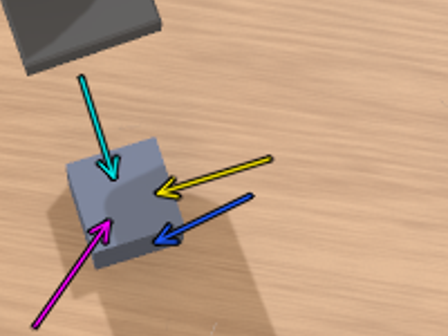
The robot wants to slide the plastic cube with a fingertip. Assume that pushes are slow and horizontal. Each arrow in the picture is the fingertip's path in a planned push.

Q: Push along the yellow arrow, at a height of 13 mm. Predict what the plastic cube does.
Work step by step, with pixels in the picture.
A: The push goes from (269, 158) to (158, 193).
In the picture, it goes mostly left.
The center of mass is at (125, 204).
The push's line passes through the center of mass.
Pushing left, through the center of mass, slides it with almost no turn.
Answer: It slides along with almost no turn.
